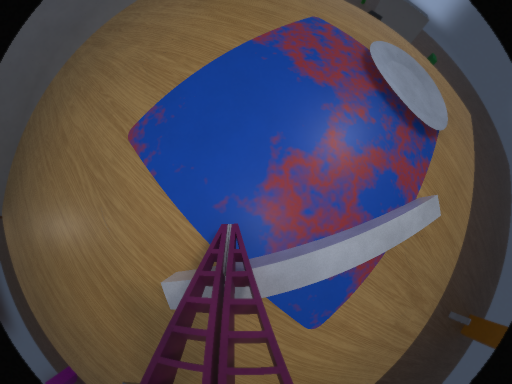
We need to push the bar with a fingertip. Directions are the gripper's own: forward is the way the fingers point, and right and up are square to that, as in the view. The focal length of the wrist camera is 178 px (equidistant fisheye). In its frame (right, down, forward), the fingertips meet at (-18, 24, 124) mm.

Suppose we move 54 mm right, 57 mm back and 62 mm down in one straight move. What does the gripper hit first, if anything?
The bar
